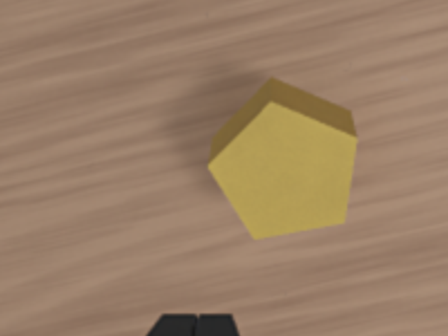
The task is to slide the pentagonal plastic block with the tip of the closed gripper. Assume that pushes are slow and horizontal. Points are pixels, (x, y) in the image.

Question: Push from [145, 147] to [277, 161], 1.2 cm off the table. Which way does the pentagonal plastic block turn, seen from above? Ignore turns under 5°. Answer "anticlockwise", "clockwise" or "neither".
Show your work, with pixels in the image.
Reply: In the image, it goes mostly right.
The center of mass is at [286, 159].
The push's line passes through the center of mass.
Pushing right, through the center of mass, slides it with almost no turn.
Answer: neither
